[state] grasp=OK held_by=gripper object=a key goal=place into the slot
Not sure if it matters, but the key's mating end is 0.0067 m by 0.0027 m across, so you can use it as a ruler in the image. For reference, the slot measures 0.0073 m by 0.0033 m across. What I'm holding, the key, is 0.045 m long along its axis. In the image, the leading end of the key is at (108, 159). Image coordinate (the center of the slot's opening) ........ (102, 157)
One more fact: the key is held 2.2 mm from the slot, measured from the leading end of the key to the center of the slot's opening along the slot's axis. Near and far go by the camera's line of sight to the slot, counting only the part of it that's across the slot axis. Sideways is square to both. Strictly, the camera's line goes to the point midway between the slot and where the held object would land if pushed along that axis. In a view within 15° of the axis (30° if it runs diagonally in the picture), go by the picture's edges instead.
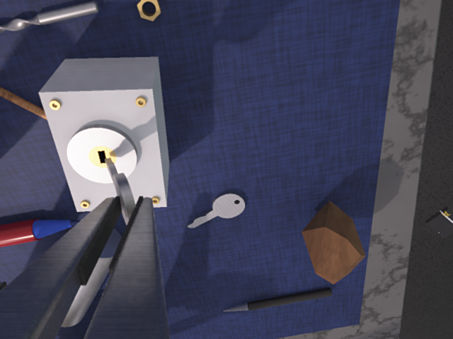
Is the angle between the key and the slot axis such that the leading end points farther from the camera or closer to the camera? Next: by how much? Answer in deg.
11 deg farther
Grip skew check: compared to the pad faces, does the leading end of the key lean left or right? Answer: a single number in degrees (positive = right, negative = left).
-27
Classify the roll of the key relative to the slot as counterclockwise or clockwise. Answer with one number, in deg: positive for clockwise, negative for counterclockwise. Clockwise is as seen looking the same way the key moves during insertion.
0
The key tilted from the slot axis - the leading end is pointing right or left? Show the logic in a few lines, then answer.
Leading end at (108, 159)
30 mm back along its center line: (123, 195)
If it were straight, that would be at (95, 202)
The difference has a component of 24.8 px right
At about 2.61 px/mm, that's 24.8 / 2.61 = 9.5 mm
Its tail end leans asin(9.5 / 30) = 18° that way, so its leading end points left
So: Left
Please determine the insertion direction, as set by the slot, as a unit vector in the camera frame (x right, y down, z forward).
[-0.09, -0.59, 0.80]
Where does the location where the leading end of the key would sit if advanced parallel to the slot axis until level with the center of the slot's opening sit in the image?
(108, 157)
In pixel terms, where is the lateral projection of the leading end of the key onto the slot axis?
(101, 159)
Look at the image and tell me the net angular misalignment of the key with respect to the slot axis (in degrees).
22
